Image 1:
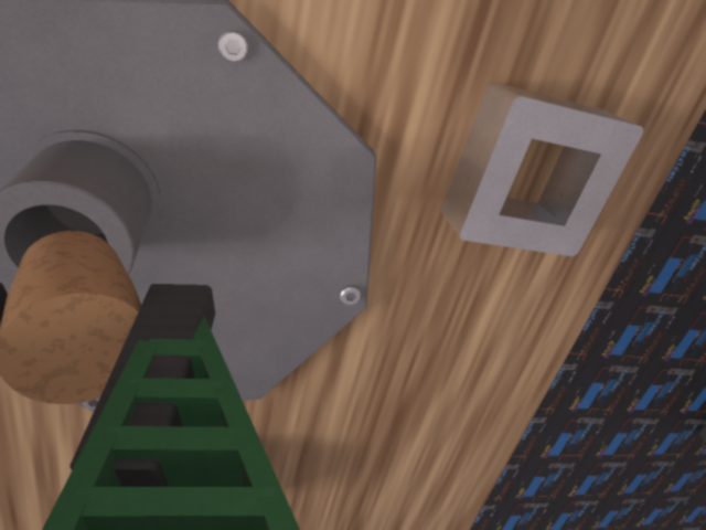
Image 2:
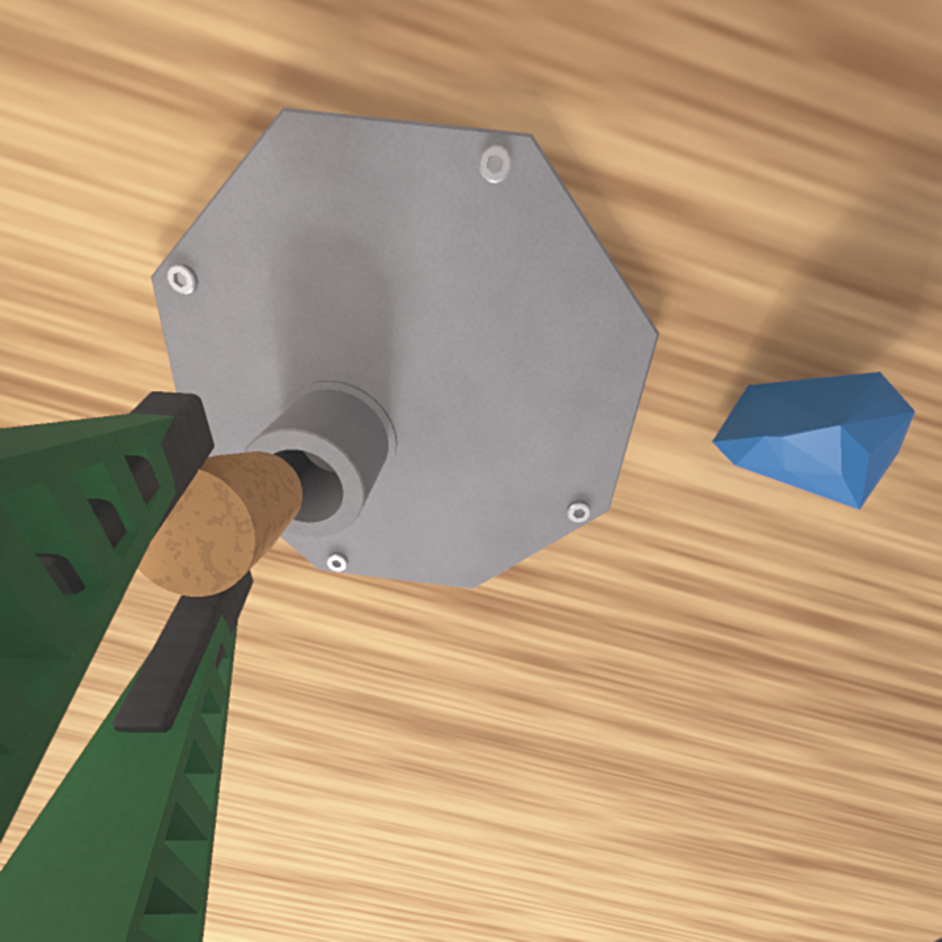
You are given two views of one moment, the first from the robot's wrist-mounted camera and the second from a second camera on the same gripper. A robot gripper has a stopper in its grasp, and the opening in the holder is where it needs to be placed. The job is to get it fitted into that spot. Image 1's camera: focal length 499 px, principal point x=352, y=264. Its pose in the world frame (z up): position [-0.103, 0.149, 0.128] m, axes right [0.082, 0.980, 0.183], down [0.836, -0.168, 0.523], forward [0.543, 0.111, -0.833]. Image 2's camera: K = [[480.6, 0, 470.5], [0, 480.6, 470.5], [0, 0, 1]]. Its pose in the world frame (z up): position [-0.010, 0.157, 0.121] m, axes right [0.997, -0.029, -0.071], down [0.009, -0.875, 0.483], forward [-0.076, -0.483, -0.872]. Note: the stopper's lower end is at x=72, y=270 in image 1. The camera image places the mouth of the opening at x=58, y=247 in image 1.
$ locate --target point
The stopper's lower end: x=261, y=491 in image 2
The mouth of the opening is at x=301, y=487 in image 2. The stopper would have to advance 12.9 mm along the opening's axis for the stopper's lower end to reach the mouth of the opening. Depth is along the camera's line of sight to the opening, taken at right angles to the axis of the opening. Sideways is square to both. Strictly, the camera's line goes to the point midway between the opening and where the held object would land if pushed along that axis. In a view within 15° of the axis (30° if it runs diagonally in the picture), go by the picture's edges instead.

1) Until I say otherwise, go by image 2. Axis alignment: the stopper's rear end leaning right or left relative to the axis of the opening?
Left
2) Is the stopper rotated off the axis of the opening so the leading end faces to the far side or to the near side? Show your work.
Leading end at x=261, y=491
20 mm back along its center line: x=201, y=525
If it were straight, that would be at x=204, y=558
The difference has a component of 22.3 px to the near side
At about 4.65 px/mm, that's 22.3 / 4.65 = 4.8 mm
Its rear end leans asin(4.8 / 20) = 14° that way, so its leading end points to the far side
Answer: Far side
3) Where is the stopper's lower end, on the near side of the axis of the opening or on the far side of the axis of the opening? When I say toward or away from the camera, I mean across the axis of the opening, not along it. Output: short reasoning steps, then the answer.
Image 2: leading end at x=261, y=491, opening at x=301, y=487
Image 1: leading end at x=72, y=270, opening at x=58, y=247
Let g be the gap along the axis, d the offset away from image 2's camera, and s the offset to the right in image 2
s ≈ -5.6 mm
In image 2 it looks 4.7 mm out along the axis: 0.62 g + 0.78 d + 0.03 s = 4.7
In image 1 it looks 3.8 mm across the axis (right is positive): -1.0 d + 0.04 s = 3.8
Solving: g = 12.9 mm, d = -4.0 mm
Answer: Near side
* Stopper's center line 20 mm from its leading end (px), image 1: x=78, y=336
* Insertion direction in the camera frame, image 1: [-0.18, -0.52, 0.83]
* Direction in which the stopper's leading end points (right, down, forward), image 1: [-0.46, -0.49, 0.74]
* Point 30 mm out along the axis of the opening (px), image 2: x=233, y=578
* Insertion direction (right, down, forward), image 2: [0.07, -0.48, 0.87]
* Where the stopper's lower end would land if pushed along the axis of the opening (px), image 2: x=288, y=460
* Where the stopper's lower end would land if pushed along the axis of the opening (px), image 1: x=90, y=236
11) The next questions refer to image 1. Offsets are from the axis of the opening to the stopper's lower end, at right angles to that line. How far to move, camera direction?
5.6 mm away from the camera.
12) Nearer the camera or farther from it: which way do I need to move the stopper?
Farther from it.
